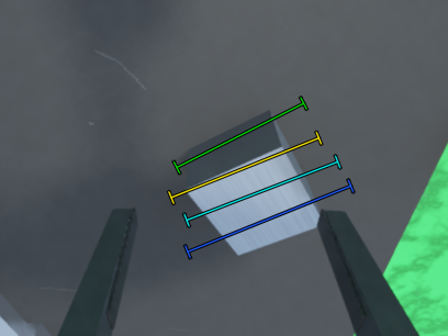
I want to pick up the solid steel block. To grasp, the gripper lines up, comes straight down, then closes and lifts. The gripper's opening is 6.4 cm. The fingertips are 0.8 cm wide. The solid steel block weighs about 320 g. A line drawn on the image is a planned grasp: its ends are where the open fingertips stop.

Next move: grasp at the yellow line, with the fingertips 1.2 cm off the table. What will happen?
It's held firmly, and lifts cleanly.
